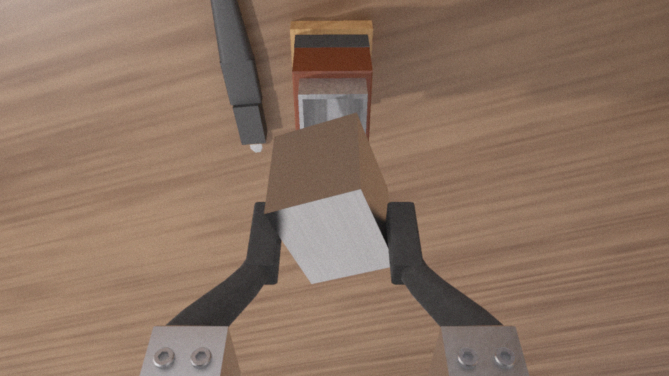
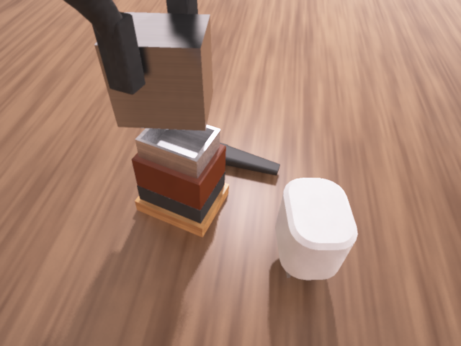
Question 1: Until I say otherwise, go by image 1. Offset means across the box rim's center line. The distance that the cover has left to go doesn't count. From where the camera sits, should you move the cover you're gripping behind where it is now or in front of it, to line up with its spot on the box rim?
In front
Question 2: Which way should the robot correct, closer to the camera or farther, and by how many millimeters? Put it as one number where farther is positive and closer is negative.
-4.0 mm
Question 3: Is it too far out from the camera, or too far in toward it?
Too far out from the camera, 4.0 mm.
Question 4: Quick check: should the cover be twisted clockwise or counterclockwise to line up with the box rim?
clockwise
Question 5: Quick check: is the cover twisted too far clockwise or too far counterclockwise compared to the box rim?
counterclockwise
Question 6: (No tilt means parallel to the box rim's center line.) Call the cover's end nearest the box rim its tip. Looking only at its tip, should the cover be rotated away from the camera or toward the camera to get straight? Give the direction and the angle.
Away from the camera, 3.4°
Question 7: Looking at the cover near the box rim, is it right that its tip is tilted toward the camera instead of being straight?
Yes
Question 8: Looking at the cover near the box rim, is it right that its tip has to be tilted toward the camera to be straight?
No
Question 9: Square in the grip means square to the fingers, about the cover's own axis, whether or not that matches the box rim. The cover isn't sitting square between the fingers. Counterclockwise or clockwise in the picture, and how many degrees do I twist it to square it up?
Clockwise, 20.0°
